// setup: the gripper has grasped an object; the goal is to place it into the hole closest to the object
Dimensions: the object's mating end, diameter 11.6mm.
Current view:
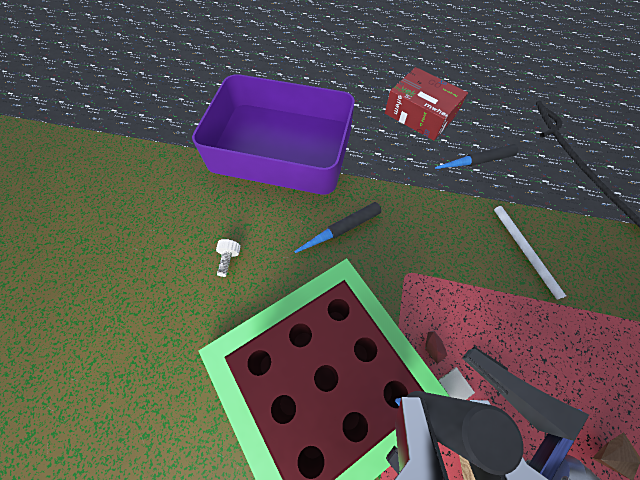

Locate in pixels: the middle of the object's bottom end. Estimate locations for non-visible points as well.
(397, 400)
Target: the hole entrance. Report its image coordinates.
(395, 394)
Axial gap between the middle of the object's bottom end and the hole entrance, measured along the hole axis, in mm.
Hard to tell when looking along the axis: roughly 0 to 20 mm. A side view would settle it.
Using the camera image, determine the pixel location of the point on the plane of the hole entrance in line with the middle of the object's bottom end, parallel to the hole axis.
(396, 400)
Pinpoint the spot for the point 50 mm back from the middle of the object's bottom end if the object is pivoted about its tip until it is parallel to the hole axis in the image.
(423, 408)
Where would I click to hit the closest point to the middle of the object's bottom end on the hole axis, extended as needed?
(396, 394)
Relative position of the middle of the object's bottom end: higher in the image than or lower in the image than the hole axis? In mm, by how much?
lower, 3 mm
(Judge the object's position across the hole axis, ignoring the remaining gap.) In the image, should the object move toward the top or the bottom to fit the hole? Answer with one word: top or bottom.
top
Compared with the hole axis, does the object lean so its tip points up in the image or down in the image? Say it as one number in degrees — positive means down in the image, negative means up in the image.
-1
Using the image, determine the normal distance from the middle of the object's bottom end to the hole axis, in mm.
3 mm
